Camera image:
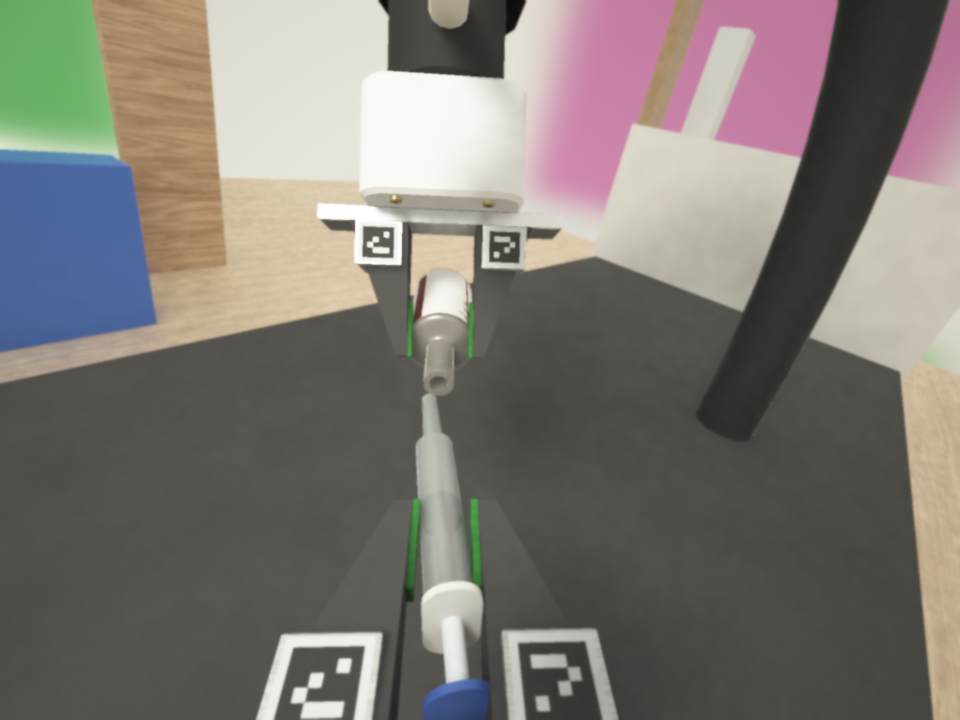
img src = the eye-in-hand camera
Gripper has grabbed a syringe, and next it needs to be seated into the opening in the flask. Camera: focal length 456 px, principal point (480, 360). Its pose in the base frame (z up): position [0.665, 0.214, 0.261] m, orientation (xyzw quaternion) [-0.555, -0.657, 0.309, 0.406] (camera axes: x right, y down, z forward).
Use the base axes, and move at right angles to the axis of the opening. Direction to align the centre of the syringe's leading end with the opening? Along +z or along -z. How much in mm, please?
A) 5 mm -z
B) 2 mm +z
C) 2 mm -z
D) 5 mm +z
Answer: C
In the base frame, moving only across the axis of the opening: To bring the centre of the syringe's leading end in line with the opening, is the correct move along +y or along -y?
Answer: +y
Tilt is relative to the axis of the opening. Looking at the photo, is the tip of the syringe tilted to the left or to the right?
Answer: To the left.
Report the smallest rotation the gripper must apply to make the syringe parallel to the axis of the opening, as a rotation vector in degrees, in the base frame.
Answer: [-1, 5, -5]
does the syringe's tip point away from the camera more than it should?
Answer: yes
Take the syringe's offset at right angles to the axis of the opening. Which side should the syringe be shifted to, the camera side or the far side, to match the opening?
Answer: The far side, 2 mm.
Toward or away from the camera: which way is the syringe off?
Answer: Toward the camera
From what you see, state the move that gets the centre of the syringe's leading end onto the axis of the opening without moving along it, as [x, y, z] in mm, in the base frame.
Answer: [-0.5, 3.2, -2.0]
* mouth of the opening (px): (438, 383)
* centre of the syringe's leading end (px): (429, 399)
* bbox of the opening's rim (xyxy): [429, 376, 447, 391]
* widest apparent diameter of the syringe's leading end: 14 px
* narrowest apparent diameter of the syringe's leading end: 11 px
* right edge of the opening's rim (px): (447, 384)
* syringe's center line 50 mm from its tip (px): (440, 511)
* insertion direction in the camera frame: [-0.04, -0.56, 0.83]
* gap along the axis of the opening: 12 mm
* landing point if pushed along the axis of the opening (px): (430, 378)
